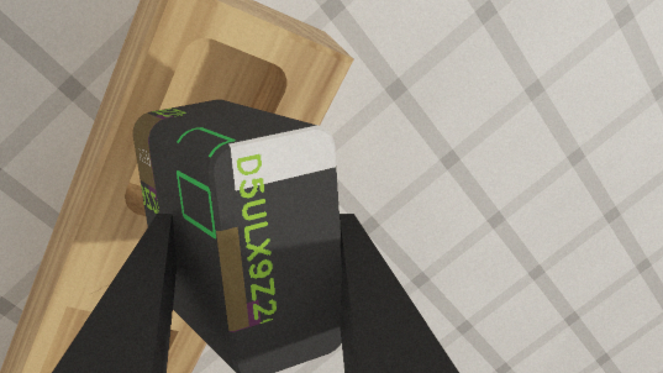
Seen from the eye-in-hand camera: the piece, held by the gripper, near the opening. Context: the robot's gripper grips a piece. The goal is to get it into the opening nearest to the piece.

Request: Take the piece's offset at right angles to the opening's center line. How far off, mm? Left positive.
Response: 6 mm
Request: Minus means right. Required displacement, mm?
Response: -6 mm
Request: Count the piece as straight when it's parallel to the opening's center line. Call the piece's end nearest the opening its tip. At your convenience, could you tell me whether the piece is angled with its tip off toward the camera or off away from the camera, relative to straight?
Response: Away
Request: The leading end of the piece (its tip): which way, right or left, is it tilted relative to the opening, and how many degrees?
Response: Left, 17°
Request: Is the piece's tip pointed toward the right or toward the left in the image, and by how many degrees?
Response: Toward the left, 17°
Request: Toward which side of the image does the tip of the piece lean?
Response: Left
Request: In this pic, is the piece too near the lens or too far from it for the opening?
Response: Too far
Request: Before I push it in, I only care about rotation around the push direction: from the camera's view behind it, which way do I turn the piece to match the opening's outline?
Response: Clockwise
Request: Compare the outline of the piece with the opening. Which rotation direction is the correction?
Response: Clockwise
